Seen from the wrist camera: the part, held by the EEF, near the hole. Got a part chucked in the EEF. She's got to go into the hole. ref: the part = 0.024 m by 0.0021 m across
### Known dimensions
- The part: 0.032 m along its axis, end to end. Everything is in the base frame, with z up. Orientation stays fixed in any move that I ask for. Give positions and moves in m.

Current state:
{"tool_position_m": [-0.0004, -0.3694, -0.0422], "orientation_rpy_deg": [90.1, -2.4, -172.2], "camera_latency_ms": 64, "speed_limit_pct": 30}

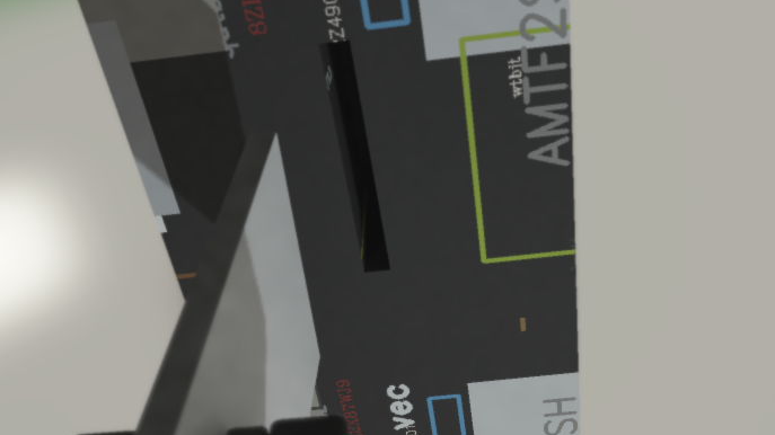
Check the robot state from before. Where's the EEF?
[-0.0004, -0.3694, -0.0422]

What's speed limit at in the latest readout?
30%

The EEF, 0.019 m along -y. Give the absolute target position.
[-0.0004, -0.3884, -0.0422]
